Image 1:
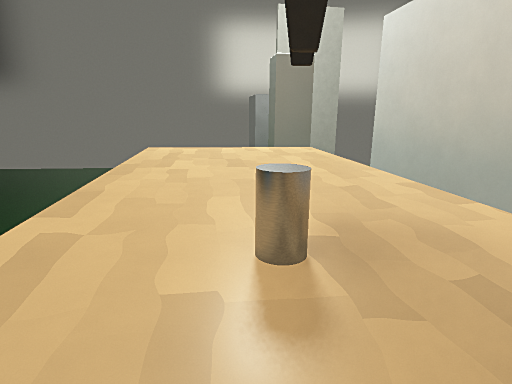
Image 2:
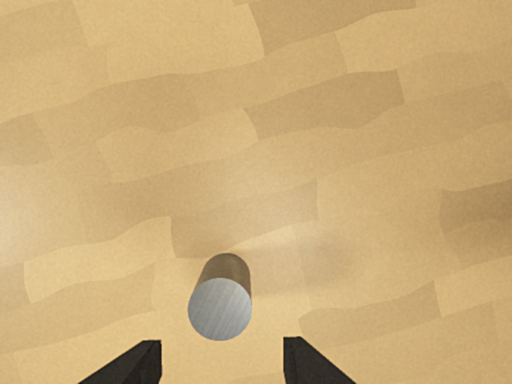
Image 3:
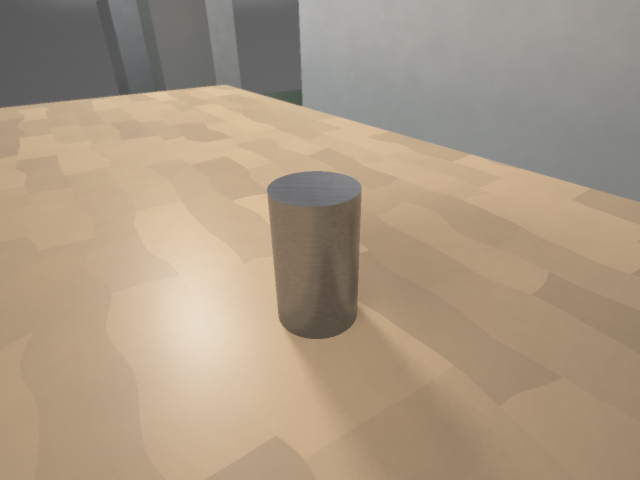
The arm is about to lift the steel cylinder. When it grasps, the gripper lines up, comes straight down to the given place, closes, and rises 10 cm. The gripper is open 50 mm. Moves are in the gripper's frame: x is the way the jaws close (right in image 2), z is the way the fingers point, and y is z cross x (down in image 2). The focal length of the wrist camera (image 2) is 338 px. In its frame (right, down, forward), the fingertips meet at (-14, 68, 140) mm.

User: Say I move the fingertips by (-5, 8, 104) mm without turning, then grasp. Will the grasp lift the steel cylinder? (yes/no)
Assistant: yes

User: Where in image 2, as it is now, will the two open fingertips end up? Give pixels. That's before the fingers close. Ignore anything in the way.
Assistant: (190, 289) and (259, 288)

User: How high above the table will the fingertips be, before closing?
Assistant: 39 mm

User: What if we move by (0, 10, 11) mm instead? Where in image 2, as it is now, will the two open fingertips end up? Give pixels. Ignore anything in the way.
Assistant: (169, 365) and (281, 362)

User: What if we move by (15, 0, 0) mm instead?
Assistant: (199, 356) and (319, 353)

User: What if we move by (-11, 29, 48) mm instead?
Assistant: (165, 360) and (254, 358)

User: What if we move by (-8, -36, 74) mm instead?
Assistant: (177, 237) and (257, 236)
